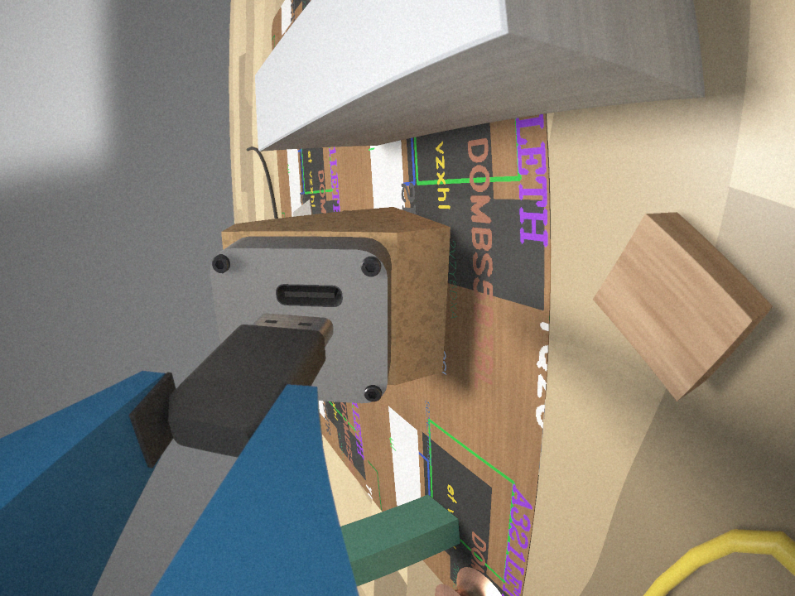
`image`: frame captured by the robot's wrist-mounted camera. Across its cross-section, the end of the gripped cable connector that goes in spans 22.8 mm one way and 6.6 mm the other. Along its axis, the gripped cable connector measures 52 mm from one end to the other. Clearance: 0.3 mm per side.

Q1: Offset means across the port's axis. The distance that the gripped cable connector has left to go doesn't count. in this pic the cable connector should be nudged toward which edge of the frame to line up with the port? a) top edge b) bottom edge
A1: b
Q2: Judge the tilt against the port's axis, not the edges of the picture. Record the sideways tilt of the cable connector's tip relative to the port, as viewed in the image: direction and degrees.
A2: Right, 4°
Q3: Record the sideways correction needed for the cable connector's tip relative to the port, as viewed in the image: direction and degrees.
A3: Left, 4°
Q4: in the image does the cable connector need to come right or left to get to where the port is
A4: left
